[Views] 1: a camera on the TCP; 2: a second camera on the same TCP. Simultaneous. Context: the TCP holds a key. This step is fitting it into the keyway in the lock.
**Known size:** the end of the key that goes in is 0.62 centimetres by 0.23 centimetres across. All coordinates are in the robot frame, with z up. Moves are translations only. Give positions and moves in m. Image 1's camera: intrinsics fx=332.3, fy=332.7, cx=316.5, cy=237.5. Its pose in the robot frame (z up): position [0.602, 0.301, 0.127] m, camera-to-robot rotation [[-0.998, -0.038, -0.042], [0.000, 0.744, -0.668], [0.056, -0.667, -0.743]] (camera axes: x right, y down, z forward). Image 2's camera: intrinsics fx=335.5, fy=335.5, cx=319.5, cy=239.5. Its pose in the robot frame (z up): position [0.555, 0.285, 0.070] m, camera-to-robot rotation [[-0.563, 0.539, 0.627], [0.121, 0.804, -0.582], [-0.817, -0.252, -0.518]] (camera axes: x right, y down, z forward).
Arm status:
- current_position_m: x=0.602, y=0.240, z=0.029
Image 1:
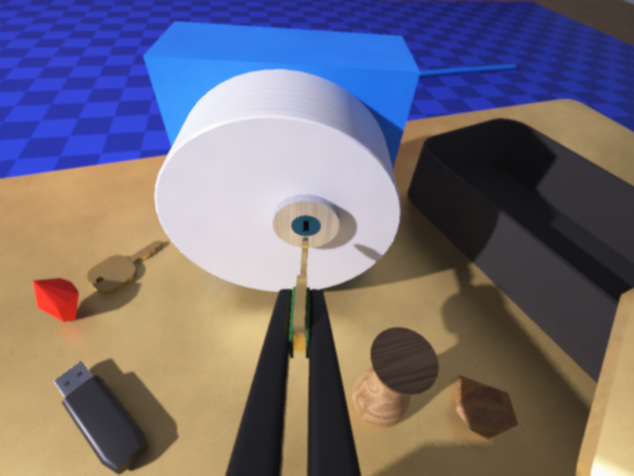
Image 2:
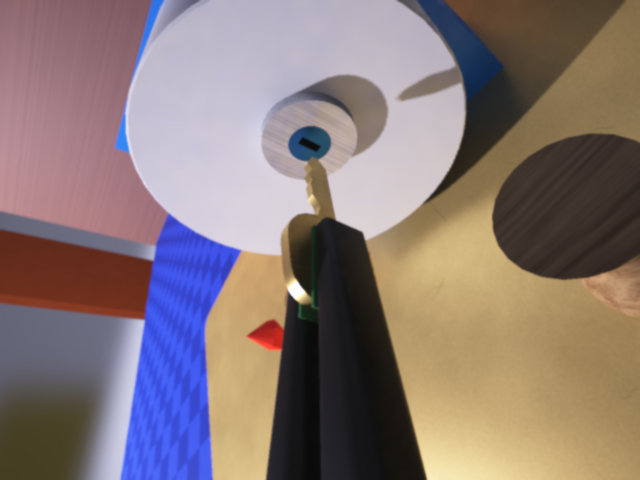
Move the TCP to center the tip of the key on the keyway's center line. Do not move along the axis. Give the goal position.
x=0.602, y=0.240, z=0.029

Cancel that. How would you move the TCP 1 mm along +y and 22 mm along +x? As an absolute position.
x=0.624, y=0.241, z=0.029
